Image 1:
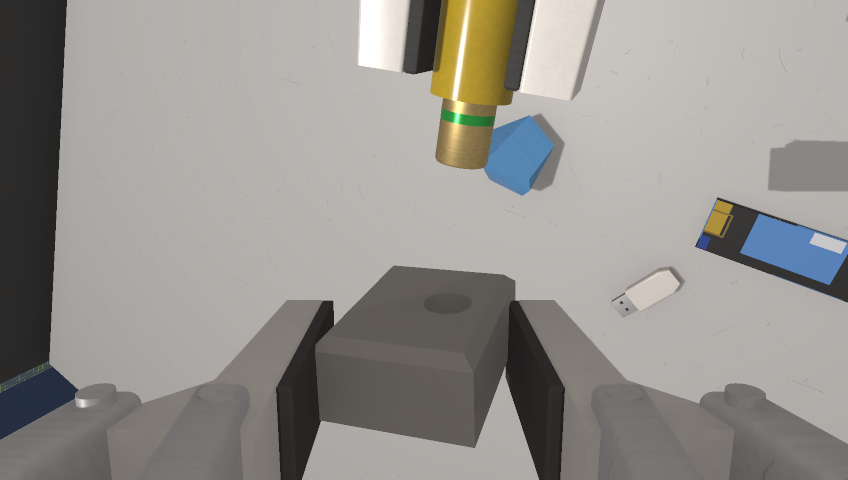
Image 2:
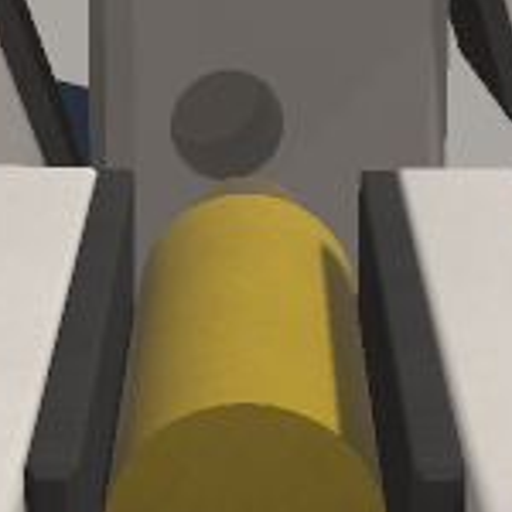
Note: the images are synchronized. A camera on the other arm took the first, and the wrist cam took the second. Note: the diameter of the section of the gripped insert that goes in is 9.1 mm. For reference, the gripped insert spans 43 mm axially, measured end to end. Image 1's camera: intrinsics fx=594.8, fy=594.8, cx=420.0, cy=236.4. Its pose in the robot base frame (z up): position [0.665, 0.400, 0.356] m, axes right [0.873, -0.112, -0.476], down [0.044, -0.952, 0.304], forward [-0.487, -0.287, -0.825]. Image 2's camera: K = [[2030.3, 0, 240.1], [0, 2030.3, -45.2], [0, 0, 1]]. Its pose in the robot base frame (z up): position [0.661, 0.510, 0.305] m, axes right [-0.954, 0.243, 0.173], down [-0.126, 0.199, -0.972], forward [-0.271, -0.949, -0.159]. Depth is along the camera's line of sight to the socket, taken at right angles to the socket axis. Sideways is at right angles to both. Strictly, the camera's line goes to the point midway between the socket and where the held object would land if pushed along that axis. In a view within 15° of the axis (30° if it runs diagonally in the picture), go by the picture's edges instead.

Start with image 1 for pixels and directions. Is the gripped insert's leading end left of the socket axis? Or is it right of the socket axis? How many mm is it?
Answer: right, 3.1 mm
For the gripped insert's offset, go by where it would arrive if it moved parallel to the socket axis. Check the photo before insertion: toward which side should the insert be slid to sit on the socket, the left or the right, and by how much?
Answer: The left, 3.1 mm
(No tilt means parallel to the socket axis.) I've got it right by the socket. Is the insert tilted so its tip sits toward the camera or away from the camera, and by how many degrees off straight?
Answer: Tip away from the camera, 2°
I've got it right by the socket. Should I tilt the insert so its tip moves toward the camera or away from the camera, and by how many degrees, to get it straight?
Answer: Tip toward the camera, 2°
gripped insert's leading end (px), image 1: (460, 162)
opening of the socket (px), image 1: (447, 302)
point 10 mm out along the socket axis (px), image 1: (445, 252)
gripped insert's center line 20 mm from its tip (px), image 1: (479, 40)
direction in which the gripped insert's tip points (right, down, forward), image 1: [-0.12, 0.92, 0.37]
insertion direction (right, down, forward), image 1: [0.05, 0.95, 0.32]
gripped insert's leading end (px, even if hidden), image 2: (246, 238)
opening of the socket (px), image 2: (227, 125)
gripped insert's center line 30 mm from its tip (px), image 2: (245, 424)
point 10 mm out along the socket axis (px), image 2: (248, 160)
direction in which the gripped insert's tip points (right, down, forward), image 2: [0.00, -0.20, 0.98]
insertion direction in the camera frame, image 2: [-0.17, -0.19, 0.97]
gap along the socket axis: 26.8 mm
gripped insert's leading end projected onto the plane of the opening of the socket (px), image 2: (189, 131)
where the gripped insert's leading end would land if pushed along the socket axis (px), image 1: (464, 303)
